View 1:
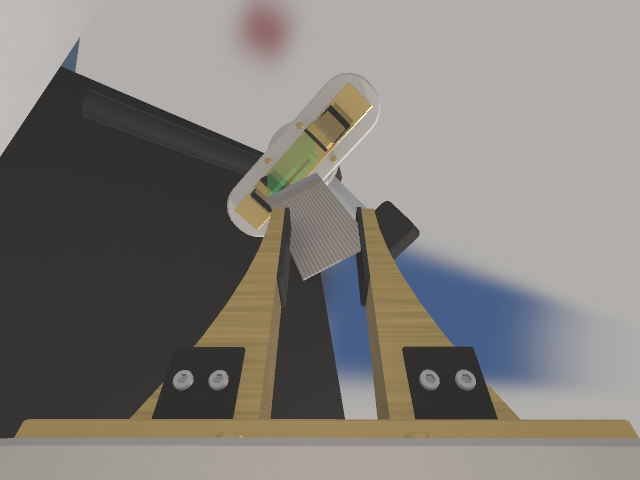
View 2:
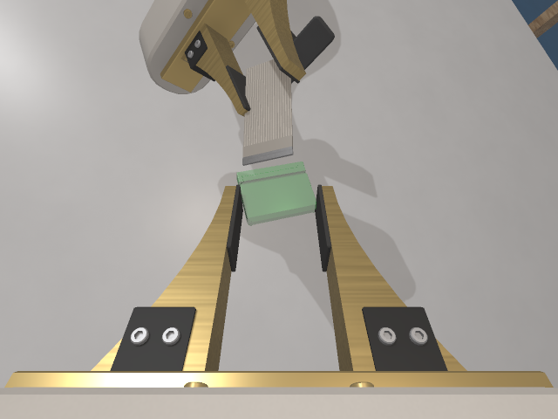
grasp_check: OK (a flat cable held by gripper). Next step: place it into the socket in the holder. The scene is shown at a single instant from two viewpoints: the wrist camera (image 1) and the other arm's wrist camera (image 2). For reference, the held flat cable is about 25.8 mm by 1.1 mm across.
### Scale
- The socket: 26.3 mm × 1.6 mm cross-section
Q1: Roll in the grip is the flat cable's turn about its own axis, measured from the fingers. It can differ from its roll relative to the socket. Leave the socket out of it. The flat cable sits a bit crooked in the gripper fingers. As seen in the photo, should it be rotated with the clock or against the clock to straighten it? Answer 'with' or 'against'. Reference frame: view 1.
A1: with
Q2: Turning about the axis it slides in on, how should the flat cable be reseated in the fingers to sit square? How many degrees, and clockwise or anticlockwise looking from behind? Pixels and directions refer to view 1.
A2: 20 degrees clockwise
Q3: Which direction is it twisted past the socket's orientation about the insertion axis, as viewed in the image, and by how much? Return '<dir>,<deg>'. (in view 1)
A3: clockwise,29
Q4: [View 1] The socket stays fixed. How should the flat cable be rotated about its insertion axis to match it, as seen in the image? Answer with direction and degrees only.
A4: counterclockwise 29 degrees
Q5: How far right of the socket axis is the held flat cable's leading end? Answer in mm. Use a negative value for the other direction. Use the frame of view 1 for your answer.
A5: 0
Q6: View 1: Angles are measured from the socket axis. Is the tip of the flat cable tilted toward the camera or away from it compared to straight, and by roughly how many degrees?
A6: Away from the camera, 7°
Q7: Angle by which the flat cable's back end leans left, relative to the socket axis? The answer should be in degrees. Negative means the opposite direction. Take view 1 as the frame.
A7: -13
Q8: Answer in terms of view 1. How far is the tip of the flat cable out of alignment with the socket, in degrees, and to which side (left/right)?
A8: 13 degrees, left
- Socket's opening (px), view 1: (291, 179)
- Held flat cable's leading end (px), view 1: (291, 185)
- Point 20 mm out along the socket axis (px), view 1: (292, 203)
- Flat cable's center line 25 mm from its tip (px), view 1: (307, 211)
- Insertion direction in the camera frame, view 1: [-0.10, -0.66, 0.74]
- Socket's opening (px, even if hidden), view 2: (270, 170)
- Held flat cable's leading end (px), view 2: (267, 160)
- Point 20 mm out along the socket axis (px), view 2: (259, 136)
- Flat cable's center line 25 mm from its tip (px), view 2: (267, 115)
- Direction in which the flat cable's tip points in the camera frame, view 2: [0.01, 0.94, -0.34]
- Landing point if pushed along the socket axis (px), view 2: (270, 170)
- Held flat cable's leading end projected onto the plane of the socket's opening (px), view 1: (291, 179)
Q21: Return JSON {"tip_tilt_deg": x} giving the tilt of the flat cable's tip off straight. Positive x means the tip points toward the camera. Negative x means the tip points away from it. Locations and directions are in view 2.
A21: {"tip_tilt_deg": -2}
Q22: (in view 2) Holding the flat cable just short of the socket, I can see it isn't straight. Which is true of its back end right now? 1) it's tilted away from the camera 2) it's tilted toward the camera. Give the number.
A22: 2
